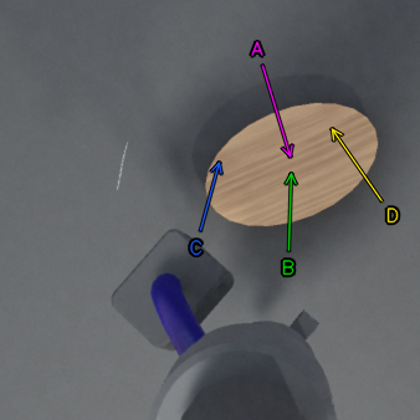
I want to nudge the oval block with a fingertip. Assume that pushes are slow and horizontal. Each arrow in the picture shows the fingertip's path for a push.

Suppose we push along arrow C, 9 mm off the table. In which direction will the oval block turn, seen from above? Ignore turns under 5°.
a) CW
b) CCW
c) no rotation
a
